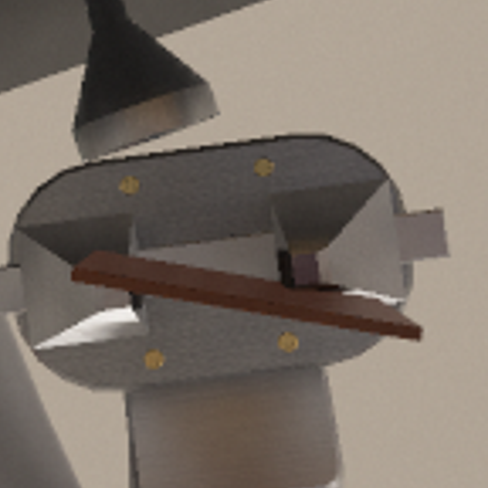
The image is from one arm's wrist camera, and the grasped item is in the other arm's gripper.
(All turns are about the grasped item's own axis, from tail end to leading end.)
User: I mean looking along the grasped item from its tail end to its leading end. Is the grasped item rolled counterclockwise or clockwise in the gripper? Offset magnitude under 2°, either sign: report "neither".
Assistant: Counterclockwise

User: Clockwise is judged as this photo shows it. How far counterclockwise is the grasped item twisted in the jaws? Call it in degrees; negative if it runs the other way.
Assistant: -17

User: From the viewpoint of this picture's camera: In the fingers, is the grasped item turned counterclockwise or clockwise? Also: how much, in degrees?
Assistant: 17° clockwise

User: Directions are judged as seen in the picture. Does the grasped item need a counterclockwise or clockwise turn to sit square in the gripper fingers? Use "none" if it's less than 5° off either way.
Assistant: Counterclockwise
